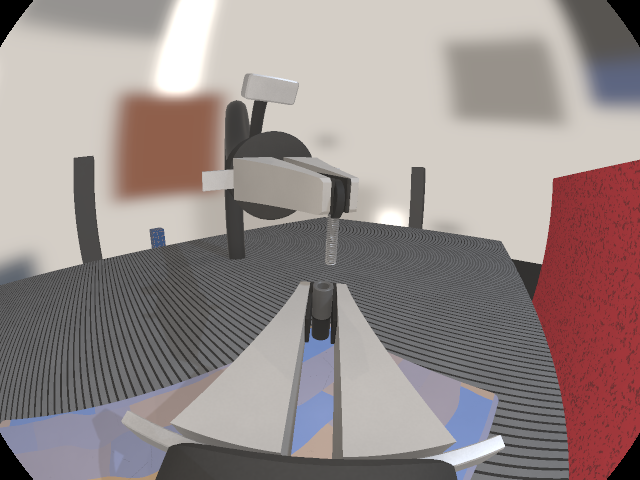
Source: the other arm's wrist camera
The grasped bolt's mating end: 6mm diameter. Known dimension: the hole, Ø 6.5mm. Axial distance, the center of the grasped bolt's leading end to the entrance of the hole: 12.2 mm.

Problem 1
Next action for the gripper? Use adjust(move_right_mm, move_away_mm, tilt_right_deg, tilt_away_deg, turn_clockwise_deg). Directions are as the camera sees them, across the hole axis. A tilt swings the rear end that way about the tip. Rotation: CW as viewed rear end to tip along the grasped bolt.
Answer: adjust(-3.0, -2.4, 0, -5, 0)
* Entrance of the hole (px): [323, 285]
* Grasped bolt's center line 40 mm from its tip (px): [335, 183]
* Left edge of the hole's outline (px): [317, 284]
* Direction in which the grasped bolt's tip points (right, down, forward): [-0.05, 0.96, 0.28]
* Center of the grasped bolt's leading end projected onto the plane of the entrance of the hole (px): [329, 283]
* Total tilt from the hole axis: 5°
